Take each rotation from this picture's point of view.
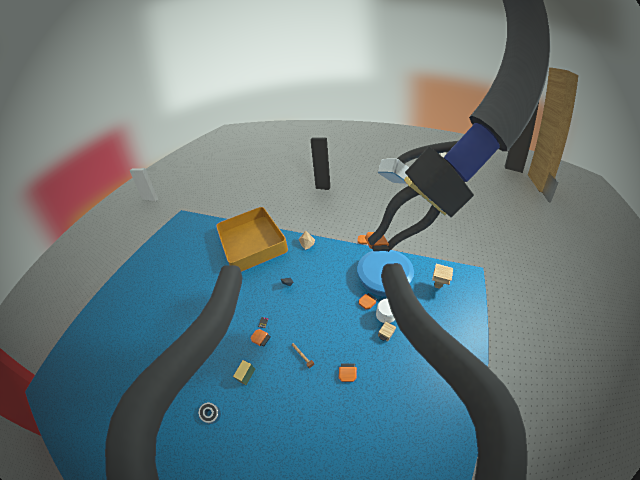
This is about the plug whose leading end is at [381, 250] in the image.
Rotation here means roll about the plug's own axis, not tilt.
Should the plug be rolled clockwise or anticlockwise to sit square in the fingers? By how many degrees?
26° clockwise
